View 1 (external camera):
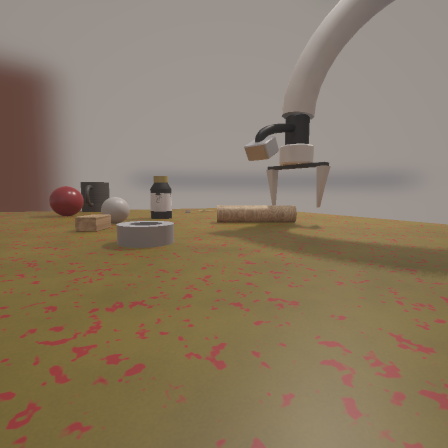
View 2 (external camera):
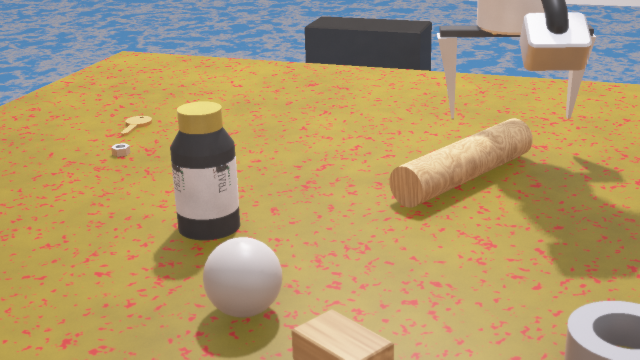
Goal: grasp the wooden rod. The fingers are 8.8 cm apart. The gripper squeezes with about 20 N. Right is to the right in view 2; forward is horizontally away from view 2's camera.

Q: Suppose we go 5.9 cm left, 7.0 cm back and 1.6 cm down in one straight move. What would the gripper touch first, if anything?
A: Nothing
